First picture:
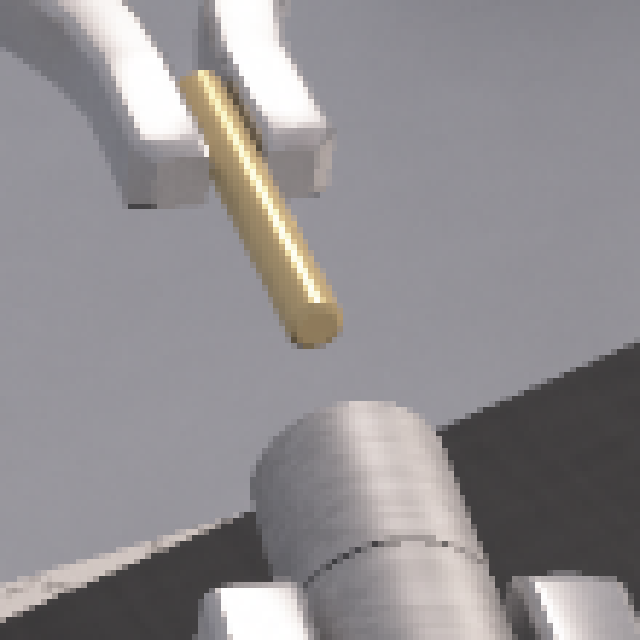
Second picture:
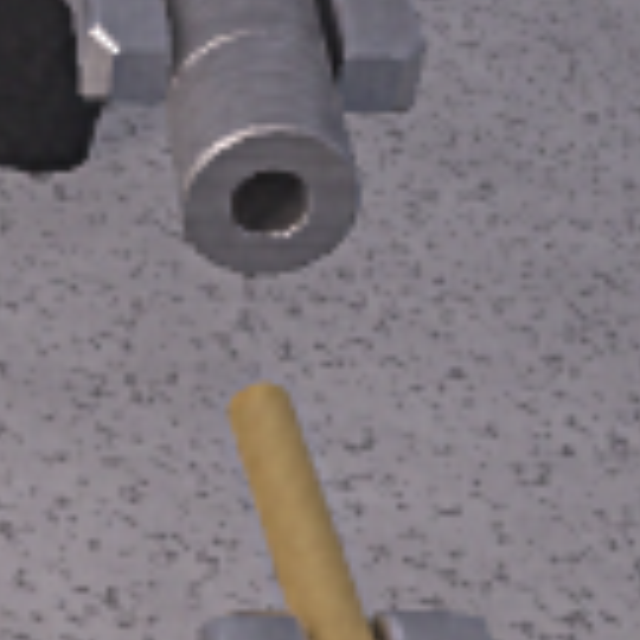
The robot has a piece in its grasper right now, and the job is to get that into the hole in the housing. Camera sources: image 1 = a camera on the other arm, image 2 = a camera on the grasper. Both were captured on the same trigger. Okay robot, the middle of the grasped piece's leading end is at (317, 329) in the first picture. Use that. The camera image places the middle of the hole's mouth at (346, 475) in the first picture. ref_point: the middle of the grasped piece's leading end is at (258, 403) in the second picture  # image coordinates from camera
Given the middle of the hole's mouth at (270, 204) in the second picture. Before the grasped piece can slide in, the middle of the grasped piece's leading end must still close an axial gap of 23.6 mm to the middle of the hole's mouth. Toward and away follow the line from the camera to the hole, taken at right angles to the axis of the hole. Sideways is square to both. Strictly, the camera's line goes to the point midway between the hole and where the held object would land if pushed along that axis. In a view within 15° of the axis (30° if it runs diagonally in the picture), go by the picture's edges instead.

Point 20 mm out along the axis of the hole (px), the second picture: (297, 342)
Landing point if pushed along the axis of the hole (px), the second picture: (230, 237)
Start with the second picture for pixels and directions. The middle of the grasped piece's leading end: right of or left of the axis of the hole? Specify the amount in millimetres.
3.7 mm left
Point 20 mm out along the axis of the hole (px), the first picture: (297, 322)
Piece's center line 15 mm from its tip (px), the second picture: (298, 528)
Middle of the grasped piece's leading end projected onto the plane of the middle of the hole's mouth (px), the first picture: (377, 508)
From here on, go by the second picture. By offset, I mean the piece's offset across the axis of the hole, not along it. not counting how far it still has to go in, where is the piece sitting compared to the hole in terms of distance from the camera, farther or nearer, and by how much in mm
farther, 2.5 mm
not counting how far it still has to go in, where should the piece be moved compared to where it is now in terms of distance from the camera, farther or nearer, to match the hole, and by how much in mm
nearer, 2.5 mm
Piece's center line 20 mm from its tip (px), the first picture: (253, 203)
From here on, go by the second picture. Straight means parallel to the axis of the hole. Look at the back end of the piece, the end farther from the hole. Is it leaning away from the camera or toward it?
Away
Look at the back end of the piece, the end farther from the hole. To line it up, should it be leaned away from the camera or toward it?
Toward it
